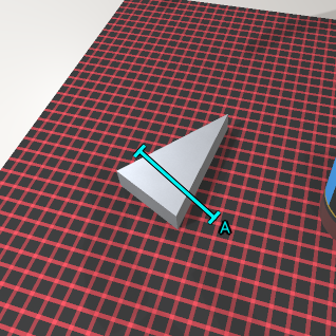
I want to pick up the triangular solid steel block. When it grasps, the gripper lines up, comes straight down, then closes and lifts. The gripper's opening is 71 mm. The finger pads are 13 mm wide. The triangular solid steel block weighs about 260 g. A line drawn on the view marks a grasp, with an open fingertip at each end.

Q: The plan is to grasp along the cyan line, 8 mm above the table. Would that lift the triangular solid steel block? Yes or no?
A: Yes
